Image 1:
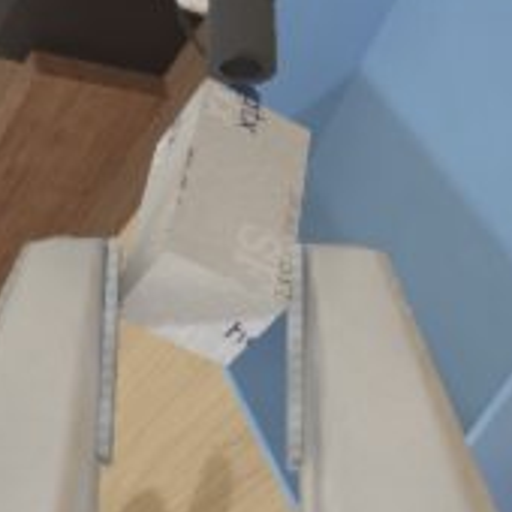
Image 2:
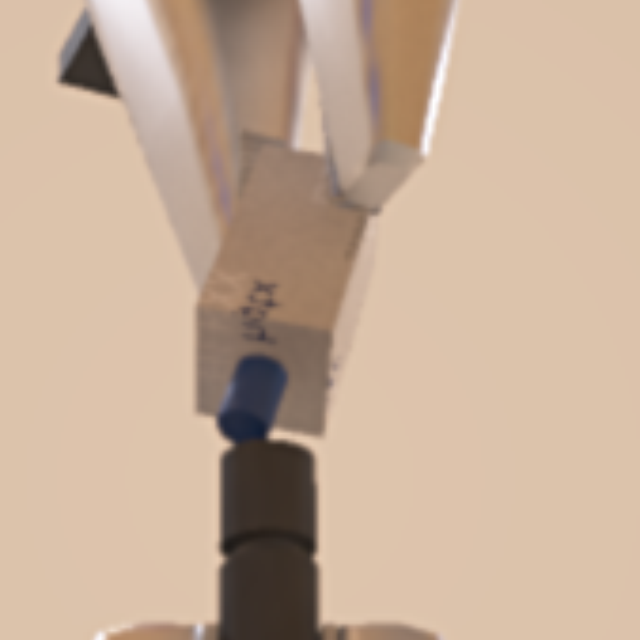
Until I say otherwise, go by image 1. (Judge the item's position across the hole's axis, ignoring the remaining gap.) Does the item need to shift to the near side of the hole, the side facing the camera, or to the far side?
near

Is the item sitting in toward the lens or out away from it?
out

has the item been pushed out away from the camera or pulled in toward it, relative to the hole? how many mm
pushed out away from the camera, 2.1 mm

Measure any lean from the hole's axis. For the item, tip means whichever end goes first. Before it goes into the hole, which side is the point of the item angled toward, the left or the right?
It's angled toward the right.

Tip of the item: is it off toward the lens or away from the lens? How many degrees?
Away from the lens, 20°

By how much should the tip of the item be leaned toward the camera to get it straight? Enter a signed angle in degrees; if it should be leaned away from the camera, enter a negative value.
20°

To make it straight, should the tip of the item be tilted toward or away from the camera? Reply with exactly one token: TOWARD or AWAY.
TOWARD
